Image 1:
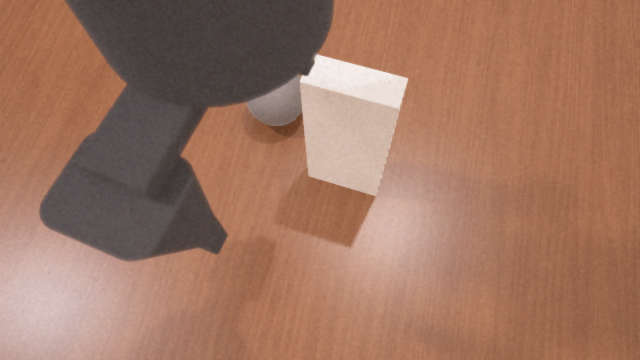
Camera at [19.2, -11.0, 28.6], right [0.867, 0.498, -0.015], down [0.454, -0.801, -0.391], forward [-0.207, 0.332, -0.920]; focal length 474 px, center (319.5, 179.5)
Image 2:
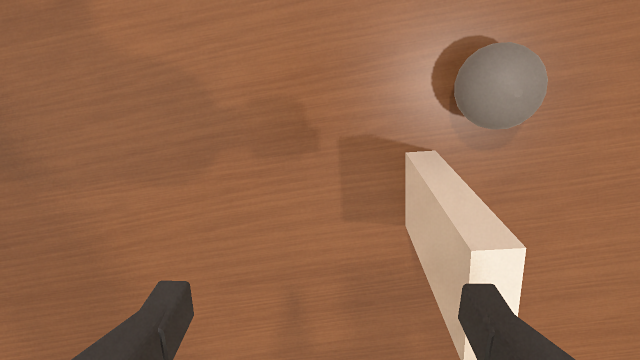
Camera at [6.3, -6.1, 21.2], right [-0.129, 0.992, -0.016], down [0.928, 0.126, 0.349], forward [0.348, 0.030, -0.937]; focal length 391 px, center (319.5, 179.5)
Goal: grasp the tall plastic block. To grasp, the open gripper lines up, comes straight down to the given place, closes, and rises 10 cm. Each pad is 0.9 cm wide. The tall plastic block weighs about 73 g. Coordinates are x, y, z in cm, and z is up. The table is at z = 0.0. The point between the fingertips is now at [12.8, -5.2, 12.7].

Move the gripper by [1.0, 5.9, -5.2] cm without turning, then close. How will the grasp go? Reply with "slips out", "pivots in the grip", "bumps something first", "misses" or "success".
success
